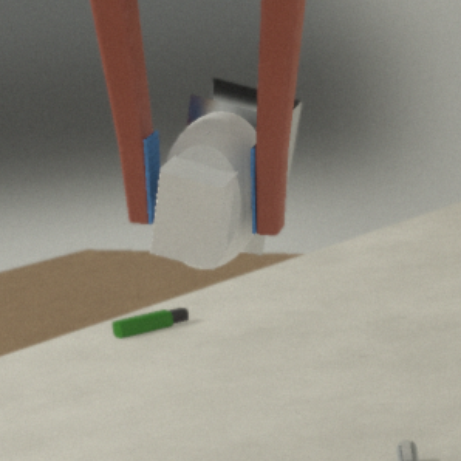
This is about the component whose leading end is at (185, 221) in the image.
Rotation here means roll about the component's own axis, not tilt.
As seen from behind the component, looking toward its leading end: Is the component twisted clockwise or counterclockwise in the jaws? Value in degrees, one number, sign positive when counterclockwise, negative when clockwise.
+10

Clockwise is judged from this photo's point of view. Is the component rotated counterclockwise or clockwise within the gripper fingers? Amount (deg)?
10° clockwise

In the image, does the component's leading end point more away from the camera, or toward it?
toward
